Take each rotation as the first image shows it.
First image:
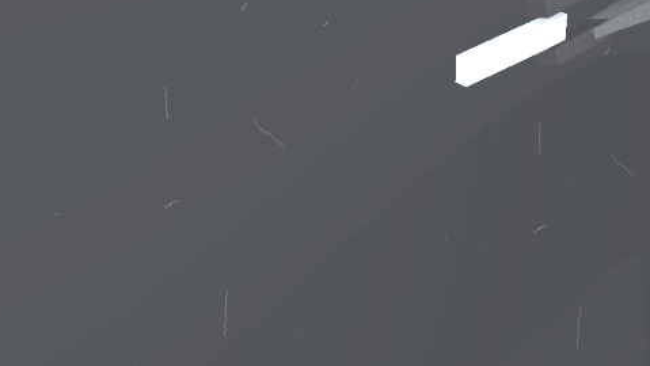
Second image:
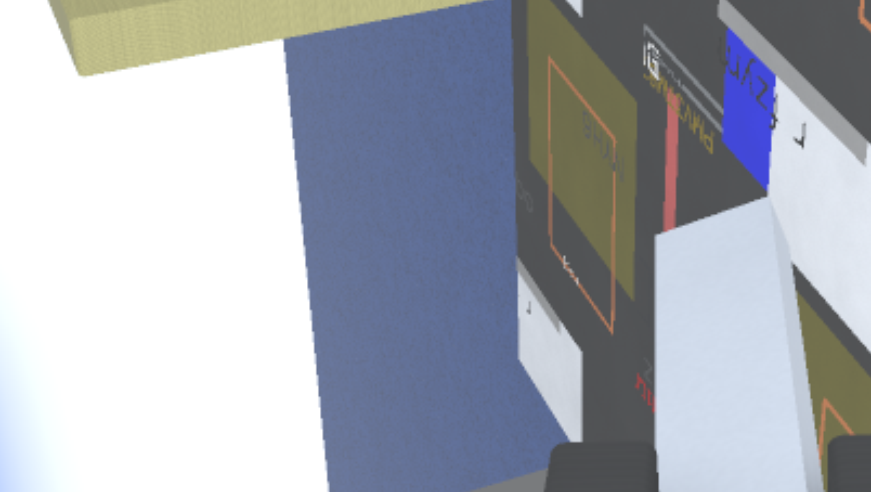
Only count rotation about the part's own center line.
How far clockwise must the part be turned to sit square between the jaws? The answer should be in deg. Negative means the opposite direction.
-18.1

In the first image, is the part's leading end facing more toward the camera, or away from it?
toward
